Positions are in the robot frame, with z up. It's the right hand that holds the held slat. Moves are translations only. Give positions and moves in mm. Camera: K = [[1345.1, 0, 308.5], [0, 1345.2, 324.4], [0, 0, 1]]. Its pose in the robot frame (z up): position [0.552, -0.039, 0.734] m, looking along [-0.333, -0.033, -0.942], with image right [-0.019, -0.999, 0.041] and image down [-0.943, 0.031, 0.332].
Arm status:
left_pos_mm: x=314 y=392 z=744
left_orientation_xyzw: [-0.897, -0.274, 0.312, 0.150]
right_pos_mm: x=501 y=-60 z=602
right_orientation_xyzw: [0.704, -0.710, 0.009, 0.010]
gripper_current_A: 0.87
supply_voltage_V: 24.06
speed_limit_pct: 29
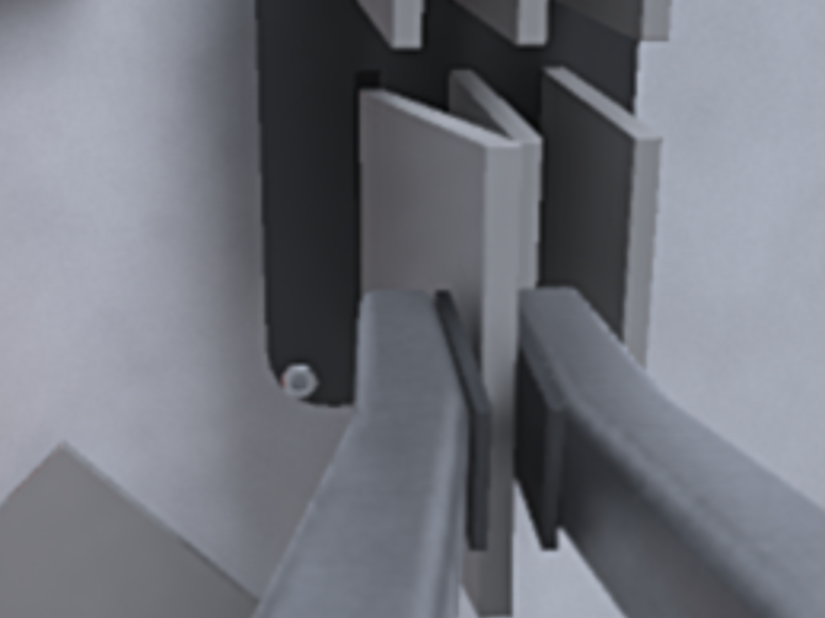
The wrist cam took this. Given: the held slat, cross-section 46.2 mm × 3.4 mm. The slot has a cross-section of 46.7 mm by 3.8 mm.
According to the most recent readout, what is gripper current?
0.87 A
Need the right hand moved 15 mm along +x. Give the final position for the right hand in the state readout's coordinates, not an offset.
x=516 y=-60 z=602
